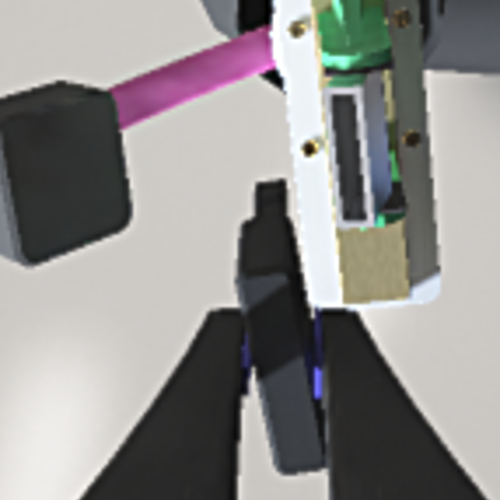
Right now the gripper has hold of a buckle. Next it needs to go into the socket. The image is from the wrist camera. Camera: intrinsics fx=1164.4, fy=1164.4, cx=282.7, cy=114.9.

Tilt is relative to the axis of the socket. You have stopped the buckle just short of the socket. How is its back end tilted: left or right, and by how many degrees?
Right, 14.9°

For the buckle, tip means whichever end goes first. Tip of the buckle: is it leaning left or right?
Left.

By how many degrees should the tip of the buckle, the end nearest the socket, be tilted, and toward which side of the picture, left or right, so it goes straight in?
14.9° to the right

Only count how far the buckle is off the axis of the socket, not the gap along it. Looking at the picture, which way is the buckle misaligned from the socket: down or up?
Up

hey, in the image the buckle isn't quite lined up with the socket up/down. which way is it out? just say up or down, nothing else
up

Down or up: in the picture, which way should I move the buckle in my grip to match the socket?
down

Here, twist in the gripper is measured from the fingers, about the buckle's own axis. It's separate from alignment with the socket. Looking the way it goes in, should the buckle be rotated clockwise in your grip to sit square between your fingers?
Yes

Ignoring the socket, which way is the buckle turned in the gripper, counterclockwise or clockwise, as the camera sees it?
It's turned counterclockwise in the gripper.

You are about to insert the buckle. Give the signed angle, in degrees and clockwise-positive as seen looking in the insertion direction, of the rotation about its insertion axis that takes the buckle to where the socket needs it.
+3.6°
